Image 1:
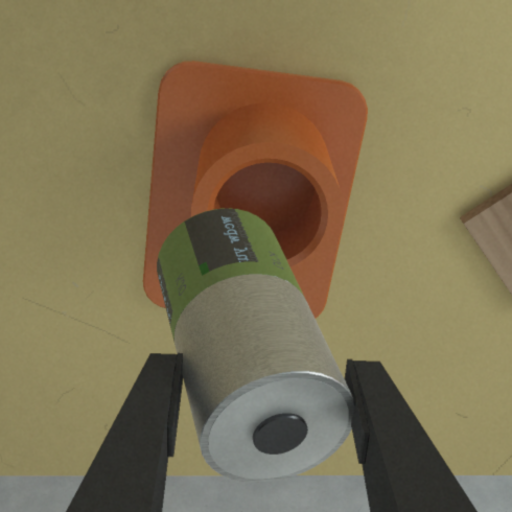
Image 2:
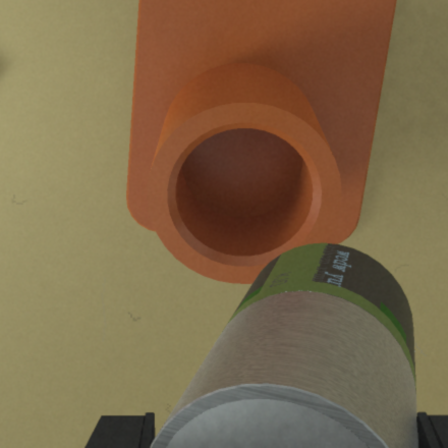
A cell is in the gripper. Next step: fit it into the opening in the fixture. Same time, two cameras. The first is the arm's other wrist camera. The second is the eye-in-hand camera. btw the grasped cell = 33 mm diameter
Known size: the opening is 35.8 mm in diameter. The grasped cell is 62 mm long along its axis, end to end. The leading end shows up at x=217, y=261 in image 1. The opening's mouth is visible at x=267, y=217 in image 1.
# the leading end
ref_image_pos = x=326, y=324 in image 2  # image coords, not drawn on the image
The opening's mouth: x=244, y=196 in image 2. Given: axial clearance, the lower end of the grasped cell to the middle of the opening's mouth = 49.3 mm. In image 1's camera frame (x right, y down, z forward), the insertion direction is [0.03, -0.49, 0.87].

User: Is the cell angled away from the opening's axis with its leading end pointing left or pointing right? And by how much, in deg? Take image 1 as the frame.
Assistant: left, 13°
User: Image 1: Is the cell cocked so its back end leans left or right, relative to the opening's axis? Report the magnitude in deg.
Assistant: right, 13°
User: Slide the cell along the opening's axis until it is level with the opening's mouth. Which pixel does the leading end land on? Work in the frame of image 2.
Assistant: x=301, y=222
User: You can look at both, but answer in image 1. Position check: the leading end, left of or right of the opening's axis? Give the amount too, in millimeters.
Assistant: left, 15 mm
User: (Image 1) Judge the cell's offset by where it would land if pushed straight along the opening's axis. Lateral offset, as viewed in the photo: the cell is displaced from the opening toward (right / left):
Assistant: Left
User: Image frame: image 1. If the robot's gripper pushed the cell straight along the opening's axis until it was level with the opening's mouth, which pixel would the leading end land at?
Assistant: x=222, y=195
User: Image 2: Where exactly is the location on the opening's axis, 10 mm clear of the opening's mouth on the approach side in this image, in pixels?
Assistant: x=245, y=212
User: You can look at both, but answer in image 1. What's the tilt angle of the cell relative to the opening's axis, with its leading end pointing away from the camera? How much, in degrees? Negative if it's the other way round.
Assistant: -10
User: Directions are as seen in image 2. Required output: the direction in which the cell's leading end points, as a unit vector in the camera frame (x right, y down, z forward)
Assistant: [0.22, -0.13, 0.97]
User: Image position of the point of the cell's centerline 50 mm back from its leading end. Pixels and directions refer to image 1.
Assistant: x=265, y=393
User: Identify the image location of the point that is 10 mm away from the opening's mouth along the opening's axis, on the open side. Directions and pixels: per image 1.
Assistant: x=268, y=229
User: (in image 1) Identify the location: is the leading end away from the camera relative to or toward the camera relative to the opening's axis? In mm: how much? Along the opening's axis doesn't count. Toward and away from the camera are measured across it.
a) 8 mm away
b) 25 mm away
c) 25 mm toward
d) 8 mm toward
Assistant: d
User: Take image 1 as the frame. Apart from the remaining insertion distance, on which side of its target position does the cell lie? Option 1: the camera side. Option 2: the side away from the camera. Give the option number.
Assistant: 1
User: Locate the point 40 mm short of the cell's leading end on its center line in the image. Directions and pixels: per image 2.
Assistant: x=298, y=428
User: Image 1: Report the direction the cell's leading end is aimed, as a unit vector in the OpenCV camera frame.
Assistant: [-0.21, -0.62, 0.75]
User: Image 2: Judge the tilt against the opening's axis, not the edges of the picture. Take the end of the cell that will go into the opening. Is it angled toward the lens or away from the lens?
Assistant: Away from the lens
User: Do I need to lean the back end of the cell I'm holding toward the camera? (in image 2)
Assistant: No.
